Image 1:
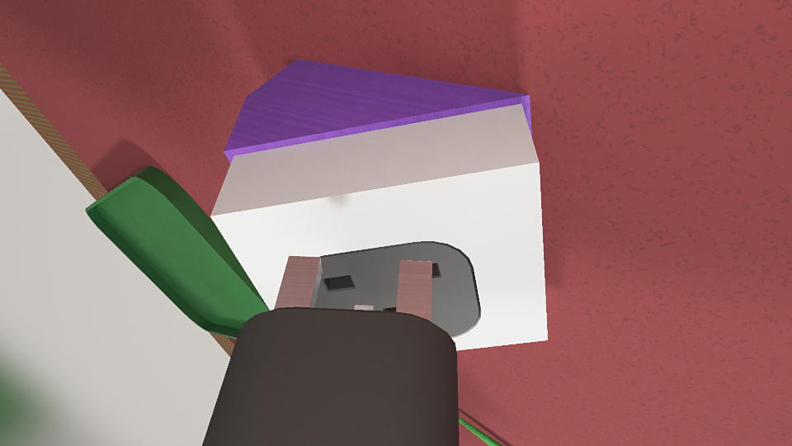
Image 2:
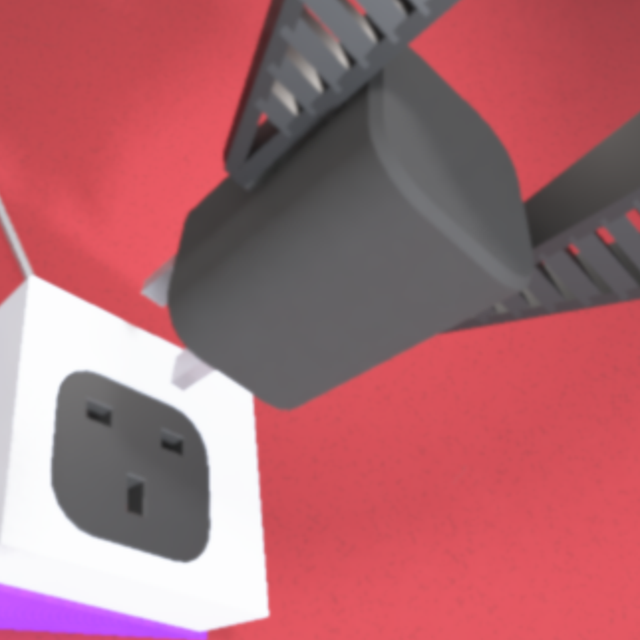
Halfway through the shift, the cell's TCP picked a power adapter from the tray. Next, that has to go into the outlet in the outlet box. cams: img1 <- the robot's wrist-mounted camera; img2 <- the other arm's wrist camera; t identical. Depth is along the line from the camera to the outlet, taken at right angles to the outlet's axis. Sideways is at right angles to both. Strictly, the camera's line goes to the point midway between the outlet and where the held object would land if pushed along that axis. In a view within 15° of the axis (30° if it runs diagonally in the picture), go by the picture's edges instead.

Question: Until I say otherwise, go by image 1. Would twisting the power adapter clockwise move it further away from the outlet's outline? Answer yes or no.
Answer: Yes

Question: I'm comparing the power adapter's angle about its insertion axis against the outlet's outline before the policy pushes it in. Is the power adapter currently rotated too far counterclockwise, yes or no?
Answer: No.

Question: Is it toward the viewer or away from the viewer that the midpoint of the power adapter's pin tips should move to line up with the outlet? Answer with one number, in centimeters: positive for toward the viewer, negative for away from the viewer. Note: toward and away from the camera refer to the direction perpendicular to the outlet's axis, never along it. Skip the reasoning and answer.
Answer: -2.2

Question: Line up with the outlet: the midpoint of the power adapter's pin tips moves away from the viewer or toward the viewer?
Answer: Away

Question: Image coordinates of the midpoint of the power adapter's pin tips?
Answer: [363, 293]

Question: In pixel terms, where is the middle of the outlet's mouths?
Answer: [389, 301]

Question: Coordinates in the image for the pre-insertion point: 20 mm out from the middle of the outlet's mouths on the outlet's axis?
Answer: [387, 368]

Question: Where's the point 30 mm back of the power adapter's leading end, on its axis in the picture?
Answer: [344, 432]

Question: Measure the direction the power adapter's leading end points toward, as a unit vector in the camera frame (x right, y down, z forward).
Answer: [0.06, -0.70, 0.71]

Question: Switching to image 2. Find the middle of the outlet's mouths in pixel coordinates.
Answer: [137, 464]

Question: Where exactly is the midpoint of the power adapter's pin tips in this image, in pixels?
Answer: [182, 350]

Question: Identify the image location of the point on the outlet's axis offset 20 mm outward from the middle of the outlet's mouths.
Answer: [198, 433]

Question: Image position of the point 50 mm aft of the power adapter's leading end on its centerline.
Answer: [368, 216]

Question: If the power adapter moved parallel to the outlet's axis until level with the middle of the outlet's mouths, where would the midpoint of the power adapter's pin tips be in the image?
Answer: [138, 378]

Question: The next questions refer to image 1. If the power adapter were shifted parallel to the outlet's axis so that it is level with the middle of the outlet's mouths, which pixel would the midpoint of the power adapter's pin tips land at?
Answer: [367, 240]
